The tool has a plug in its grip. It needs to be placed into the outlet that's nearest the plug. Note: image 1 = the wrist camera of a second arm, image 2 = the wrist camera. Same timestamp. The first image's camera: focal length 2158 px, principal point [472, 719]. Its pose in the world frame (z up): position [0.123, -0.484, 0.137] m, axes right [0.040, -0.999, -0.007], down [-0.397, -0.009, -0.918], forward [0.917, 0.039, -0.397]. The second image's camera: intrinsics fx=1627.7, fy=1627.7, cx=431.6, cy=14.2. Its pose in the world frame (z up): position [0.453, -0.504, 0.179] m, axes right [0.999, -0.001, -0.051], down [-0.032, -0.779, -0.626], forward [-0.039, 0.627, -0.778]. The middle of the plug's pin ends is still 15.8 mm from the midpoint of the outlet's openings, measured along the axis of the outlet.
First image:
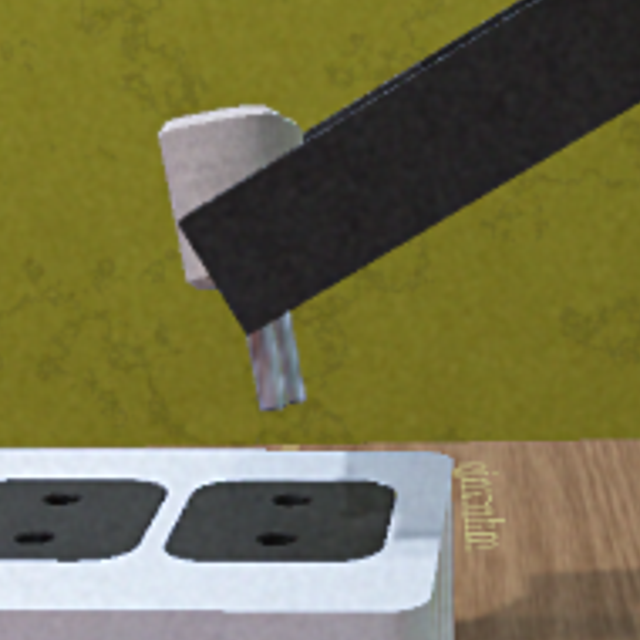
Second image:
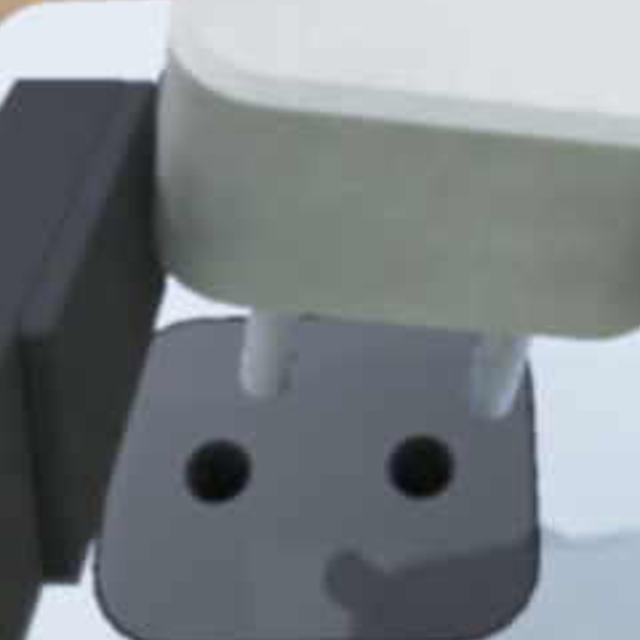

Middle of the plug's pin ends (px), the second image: [376, 391]
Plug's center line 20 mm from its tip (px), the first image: [259, 274]
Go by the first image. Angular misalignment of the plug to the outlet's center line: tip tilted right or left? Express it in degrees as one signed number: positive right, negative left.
8
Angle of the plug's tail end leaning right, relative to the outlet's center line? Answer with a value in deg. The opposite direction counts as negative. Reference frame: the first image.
-8
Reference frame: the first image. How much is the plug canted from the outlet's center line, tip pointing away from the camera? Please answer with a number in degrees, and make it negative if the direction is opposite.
-14
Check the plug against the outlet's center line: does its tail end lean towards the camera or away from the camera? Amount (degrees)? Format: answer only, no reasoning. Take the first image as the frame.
14 degrees away
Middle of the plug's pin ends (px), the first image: [284, 406]
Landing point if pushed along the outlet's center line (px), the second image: [389, 466]
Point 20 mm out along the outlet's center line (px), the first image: [278, 390]
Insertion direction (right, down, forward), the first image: [0.01, 0.92, 0.40]
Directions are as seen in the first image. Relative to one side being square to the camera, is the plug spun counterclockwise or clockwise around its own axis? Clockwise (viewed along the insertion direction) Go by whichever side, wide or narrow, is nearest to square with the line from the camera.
Clockwise
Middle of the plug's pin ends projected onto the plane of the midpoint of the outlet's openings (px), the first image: [288, 505]
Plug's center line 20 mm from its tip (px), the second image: [412, 237]
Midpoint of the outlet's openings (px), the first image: [284, 518]
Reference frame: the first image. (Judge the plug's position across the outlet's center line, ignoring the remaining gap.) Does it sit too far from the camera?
Yes.
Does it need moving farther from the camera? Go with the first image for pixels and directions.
No.
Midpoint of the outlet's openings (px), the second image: [319, 469]
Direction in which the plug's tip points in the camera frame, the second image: [-0.16, 0.74, 0.65]
